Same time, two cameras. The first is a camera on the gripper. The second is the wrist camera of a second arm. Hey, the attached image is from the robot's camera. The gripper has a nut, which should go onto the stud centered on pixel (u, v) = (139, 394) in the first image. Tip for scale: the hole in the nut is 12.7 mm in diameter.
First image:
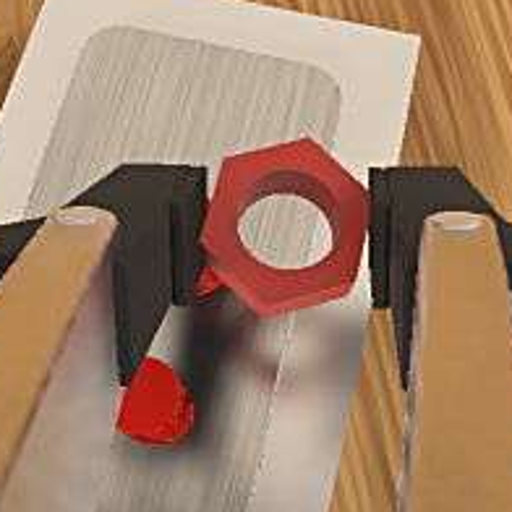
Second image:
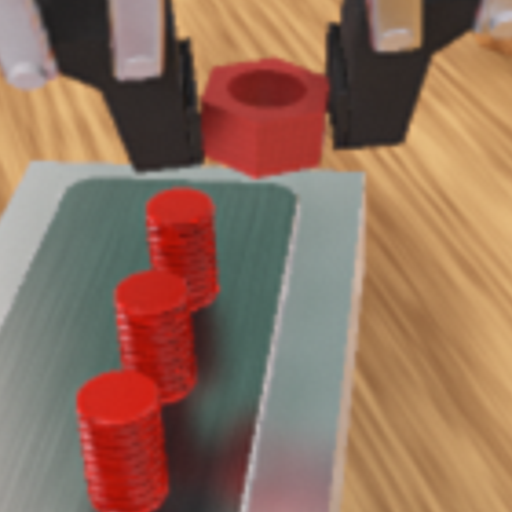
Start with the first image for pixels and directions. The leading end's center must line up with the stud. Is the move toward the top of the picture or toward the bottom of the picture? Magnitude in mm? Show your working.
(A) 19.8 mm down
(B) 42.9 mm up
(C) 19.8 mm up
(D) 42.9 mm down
Leading end at (284, 239), stud at (139, 394)
Gap along the axis ≈ 13.4 mm
Pushed straight on, it lands at (284, 266)
Its miss has a component of 135.0 px toward the top of the picture
Scale that way ≈ 6.83 px/mm
Offset = 135.0 / 6.83 = 19.8 mm
=> A
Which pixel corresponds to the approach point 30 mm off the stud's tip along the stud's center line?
(100, 358)
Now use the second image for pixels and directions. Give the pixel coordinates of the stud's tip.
(151, 290)
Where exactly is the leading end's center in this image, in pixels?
(264, 144)
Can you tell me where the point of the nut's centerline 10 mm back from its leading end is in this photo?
(266, 89)
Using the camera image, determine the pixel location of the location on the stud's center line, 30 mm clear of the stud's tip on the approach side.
(135, 116)
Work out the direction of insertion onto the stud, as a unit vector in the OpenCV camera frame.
[0.03, 0.82, 0.57]
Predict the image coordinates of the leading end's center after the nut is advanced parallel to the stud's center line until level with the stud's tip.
(266, 215)
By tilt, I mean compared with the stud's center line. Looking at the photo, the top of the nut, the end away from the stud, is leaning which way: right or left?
right
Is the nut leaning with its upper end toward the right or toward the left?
Its upper end is leaning toward the right.
